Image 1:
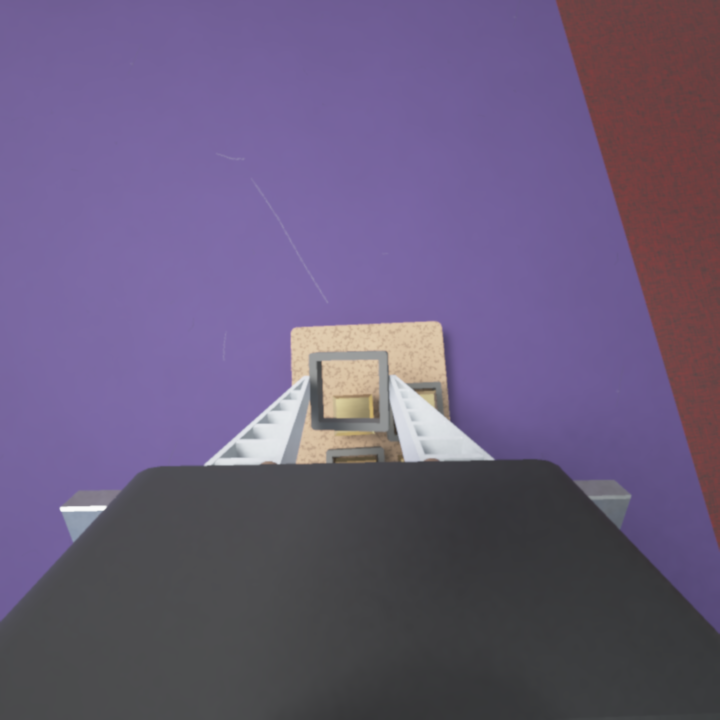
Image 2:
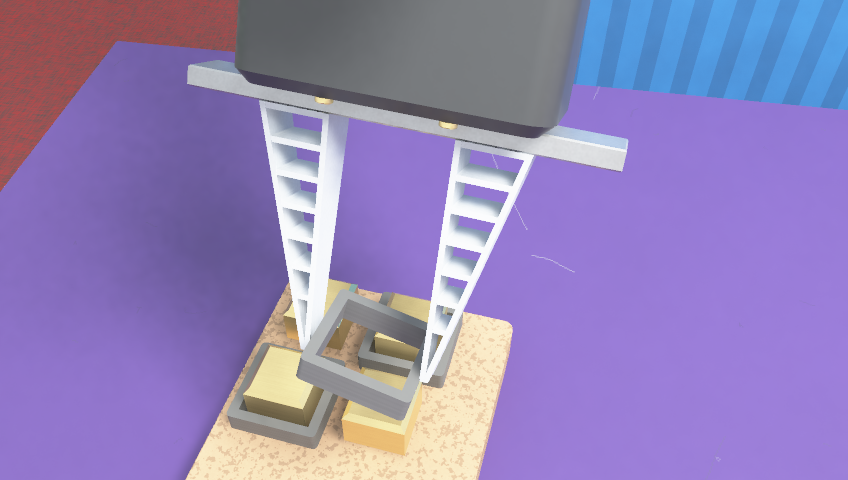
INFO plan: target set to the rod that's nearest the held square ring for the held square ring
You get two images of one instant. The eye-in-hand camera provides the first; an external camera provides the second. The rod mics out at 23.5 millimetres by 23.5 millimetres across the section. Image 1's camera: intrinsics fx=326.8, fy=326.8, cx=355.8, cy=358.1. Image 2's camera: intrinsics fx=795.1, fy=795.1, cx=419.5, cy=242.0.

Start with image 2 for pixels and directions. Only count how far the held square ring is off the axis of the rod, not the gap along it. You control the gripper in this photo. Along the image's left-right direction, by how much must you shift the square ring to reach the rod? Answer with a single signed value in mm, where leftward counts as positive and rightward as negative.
-4.3 mm

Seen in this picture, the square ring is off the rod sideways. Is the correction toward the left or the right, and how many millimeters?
Toward the right, 4.3 mm

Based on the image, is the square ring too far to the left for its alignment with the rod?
Yes

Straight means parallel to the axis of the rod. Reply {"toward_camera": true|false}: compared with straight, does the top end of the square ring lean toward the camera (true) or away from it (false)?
{"toward_camera": false}

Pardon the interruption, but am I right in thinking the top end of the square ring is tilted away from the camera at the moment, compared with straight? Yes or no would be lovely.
Yes

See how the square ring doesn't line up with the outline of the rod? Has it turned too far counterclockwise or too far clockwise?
clockwise

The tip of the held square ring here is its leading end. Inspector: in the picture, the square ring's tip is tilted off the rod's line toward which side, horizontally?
Left

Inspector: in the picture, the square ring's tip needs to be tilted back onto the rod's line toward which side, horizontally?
Right

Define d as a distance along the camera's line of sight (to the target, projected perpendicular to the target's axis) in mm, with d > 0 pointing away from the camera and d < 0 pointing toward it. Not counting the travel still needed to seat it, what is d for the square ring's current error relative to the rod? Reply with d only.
-12.6

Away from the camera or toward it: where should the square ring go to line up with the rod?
Away from it

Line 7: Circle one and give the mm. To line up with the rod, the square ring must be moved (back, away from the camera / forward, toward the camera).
Back, away from the camera, 12.6 mm
